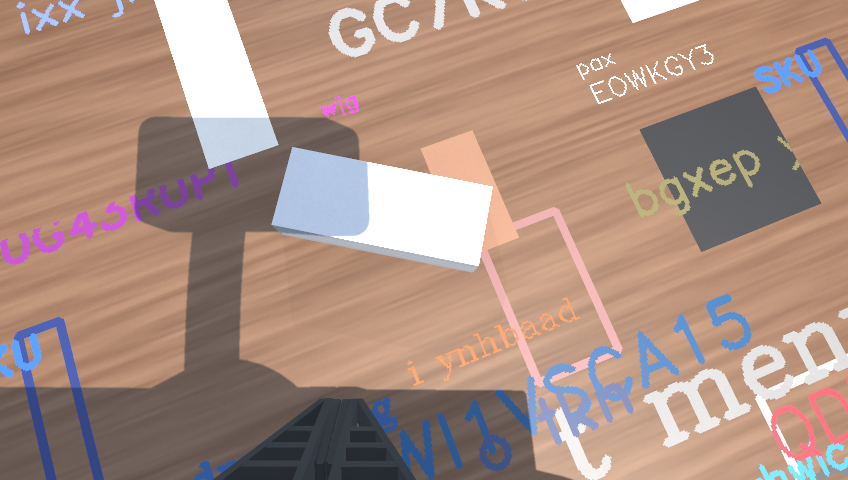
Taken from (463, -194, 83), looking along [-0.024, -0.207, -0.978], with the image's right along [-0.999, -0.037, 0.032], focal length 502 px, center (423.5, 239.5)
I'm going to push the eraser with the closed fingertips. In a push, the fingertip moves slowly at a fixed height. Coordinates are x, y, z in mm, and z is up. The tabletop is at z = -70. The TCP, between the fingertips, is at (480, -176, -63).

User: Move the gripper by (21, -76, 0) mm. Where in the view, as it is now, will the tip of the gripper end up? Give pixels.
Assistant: (290, 145)

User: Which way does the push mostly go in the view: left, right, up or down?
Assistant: up

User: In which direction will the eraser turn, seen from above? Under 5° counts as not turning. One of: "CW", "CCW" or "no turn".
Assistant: CW

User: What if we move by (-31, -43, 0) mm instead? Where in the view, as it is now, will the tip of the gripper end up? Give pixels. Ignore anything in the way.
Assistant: (458, 258)
